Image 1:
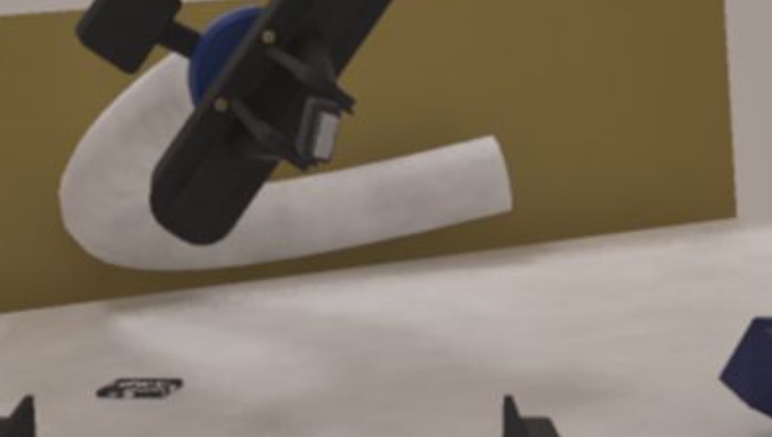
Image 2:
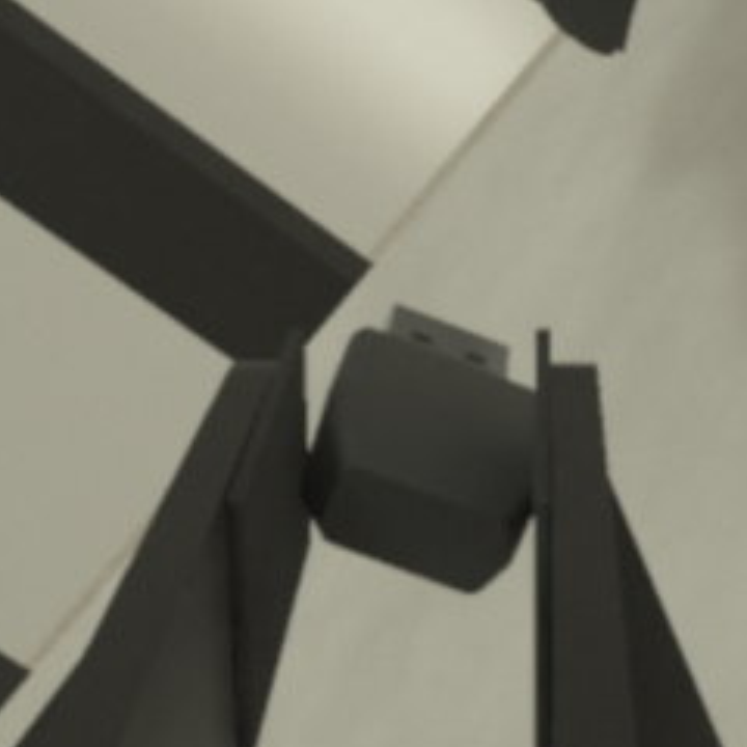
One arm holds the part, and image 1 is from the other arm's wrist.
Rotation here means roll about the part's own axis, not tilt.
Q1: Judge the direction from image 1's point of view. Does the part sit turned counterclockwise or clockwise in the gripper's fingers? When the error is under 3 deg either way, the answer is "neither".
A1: counterclockwise
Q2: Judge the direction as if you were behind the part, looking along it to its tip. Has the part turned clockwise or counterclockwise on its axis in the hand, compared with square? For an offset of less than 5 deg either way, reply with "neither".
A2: clockwise
